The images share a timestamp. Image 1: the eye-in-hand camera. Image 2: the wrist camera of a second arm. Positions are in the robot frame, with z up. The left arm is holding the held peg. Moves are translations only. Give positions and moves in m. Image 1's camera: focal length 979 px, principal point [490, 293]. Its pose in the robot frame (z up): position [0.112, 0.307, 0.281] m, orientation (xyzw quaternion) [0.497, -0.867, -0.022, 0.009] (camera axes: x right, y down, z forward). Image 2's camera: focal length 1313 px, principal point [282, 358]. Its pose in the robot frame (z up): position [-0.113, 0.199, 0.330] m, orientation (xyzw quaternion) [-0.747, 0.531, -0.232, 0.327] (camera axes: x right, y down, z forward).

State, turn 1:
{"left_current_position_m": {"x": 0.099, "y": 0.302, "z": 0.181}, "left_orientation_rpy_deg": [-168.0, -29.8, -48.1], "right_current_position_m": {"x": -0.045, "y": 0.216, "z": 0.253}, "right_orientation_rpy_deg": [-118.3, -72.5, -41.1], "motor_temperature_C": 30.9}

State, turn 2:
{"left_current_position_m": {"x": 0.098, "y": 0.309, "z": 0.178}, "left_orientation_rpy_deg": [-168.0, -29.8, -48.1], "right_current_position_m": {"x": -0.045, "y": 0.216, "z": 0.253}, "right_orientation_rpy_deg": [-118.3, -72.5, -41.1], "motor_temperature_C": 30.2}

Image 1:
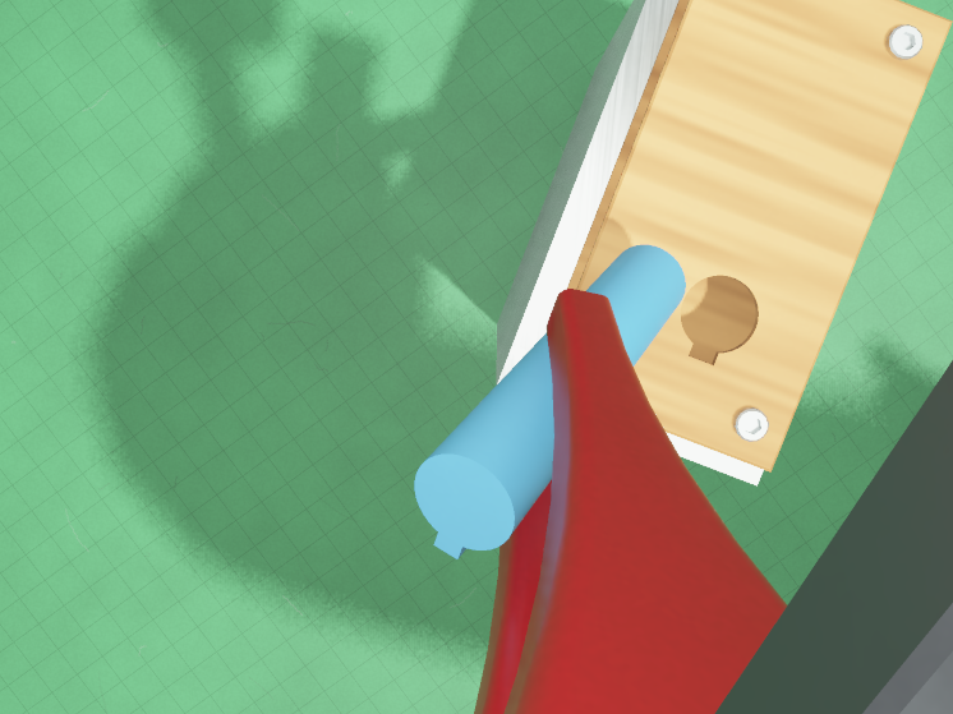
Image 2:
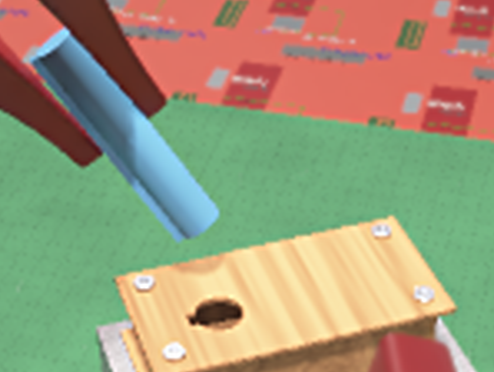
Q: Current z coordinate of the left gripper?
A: 0.178

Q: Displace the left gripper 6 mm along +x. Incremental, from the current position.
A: {"x": 0.006, "y": 0.000, "z": 0.000}

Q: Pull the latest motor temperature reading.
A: 30.2 C

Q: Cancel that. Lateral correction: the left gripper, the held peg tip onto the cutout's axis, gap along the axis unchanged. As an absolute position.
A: {"x": 0.087, "y": 0.301, "z": 0.178}

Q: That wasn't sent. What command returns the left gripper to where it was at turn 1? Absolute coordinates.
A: {"x": 0.099, "y": 0.302, "z": 0.181}
